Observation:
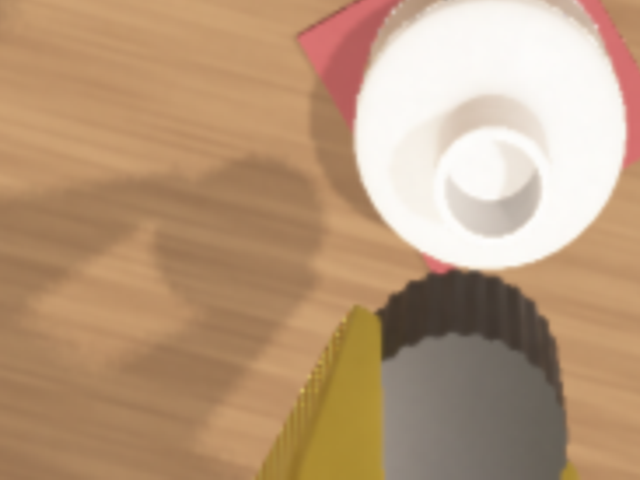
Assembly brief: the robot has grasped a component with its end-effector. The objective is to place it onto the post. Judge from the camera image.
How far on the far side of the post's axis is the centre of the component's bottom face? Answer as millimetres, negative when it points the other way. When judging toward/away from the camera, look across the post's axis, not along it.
+4

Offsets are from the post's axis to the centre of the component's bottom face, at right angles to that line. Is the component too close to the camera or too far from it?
Too far

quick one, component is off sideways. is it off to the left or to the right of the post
to the left

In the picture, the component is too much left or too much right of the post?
Too much left

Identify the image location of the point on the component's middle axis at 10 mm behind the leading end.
(457, 417)

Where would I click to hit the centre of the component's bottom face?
(458, 370)

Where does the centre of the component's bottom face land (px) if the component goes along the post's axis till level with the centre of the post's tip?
(459, 217)

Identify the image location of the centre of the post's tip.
(493, 188)

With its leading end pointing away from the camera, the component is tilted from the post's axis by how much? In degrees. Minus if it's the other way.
+1

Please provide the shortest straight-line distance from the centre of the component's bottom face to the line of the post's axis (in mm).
6
